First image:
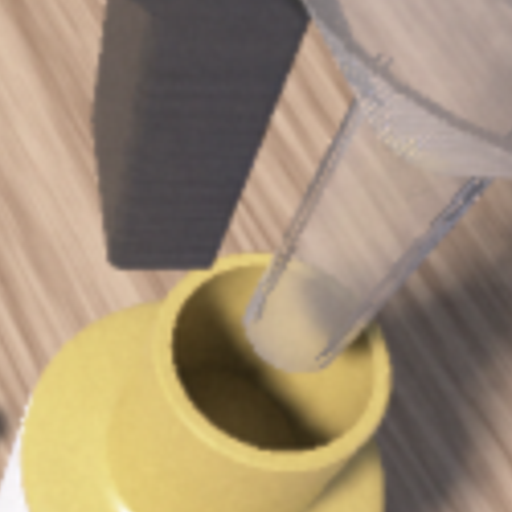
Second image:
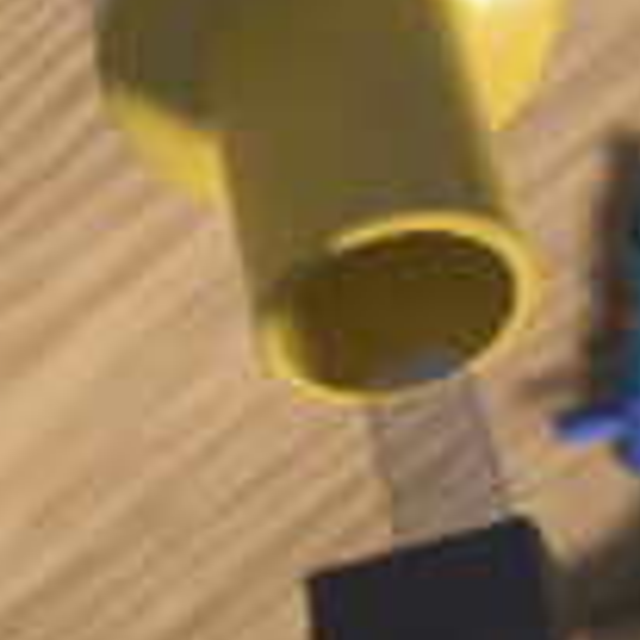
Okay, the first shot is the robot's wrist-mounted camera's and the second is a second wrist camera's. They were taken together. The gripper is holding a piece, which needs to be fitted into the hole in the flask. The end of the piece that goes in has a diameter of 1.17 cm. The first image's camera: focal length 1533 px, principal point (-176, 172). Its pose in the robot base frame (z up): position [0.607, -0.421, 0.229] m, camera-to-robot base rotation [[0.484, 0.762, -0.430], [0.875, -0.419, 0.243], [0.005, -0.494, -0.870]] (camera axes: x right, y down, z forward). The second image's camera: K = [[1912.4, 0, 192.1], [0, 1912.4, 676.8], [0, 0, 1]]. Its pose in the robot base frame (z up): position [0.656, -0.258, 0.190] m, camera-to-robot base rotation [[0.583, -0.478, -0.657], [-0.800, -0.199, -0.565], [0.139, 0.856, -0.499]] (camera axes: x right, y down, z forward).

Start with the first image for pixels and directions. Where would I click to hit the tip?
(294, 326)

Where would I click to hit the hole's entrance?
(272, 355)

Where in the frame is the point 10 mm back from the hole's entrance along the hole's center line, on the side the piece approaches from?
(300, 313)

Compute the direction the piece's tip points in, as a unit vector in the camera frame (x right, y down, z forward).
[0.00, 0.49, 0.87]

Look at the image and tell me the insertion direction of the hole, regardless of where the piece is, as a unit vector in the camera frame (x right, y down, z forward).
[0.00, 0.49, 0.87]

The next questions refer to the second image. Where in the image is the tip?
(419, 390)

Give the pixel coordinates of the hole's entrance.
(396, 316)

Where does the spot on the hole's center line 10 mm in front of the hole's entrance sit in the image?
(421, 413)

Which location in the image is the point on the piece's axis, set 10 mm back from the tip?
(446, 492)

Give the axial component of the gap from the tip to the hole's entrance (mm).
7.8 mm

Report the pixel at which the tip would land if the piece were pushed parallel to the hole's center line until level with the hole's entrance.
(400, 315)

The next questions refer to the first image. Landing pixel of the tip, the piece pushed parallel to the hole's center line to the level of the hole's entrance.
(272, 359)
